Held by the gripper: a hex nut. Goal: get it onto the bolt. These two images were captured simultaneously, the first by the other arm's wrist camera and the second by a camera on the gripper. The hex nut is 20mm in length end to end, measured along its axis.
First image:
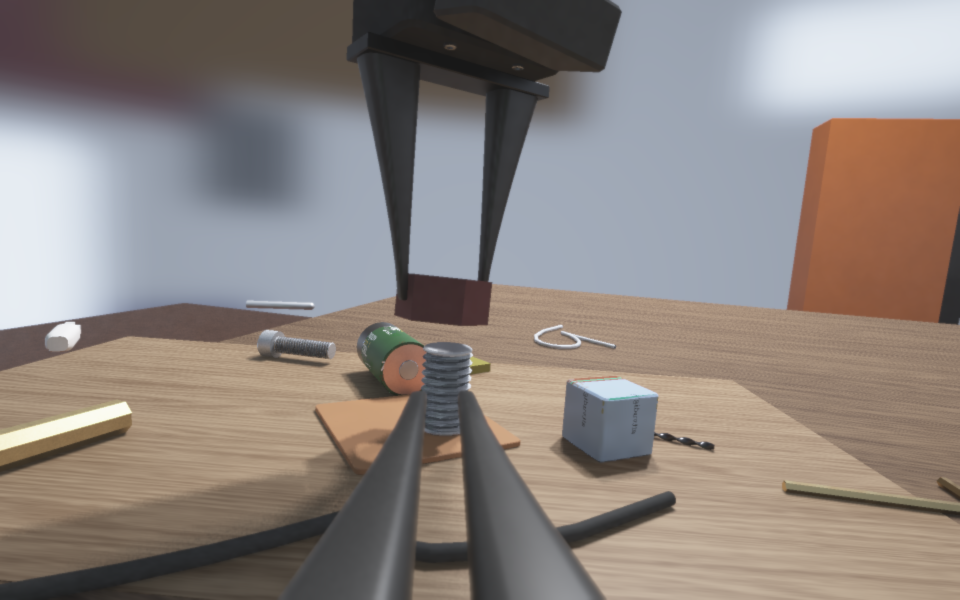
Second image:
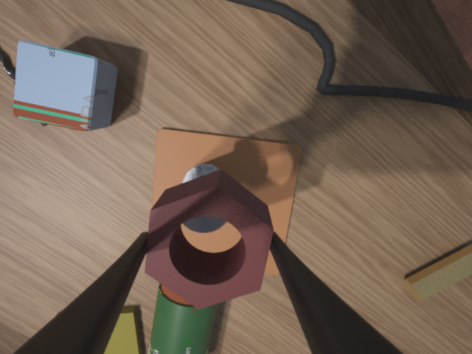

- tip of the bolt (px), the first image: (448, 347)
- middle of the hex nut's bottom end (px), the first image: (440, 320)
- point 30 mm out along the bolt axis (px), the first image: (451, 284)
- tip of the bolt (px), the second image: (203, 208)
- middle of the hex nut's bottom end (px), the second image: (212, 224)
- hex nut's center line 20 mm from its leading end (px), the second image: (207, 251)
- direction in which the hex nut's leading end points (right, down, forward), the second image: [0.02, -0.28, 0.96]
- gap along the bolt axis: 13 mm
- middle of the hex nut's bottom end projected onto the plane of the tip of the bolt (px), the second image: (212, 212)
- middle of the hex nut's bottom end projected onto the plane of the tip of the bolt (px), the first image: (439, 346)
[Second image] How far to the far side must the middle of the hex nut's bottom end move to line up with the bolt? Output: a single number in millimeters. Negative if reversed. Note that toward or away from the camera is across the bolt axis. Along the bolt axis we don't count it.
-2
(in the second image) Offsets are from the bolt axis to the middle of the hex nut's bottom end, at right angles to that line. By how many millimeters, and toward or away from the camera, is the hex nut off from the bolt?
2 mm away from the camera.
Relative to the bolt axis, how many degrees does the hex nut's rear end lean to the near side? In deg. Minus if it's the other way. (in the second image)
-3.5
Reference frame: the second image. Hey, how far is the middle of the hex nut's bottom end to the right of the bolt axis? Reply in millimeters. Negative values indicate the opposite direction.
4
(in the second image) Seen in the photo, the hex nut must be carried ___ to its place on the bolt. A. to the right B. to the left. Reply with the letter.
B
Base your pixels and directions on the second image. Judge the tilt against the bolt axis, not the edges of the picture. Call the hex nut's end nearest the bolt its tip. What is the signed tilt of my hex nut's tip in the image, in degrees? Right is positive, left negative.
5.2°
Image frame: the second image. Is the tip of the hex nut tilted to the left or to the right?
The tip is tilted to the right.
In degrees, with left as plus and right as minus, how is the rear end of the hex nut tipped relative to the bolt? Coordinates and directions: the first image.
-2.7°
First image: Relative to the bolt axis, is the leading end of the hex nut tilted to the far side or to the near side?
near side
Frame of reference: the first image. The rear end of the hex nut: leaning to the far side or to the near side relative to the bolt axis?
far side
